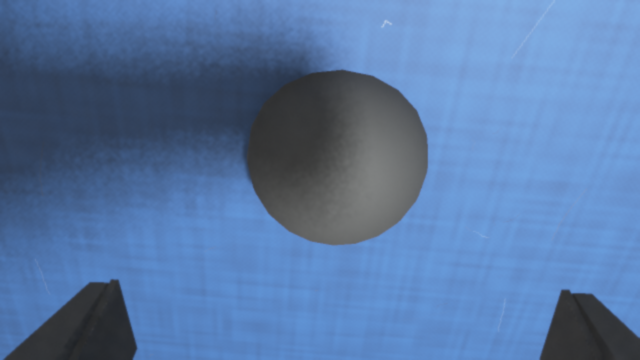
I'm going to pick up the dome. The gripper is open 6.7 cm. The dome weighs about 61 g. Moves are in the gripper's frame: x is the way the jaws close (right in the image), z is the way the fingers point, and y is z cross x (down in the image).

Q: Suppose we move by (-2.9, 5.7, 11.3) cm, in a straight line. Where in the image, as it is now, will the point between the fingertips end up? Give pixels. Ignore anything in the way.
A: (265, 205)

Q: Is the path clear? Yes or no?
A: No

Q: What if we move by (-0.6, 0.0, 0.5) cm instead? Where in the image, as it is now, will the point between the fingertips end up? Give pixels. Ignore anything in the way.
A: (302, 296)

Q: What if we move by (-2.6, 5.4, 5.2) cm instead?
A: (248, 313)

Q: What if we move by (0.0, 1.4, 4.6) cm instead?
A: (337, 220)

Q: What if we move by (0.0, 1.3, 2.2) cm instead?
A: (336, 283)

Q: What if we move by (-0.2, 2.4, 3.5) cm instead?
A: (327, 279)
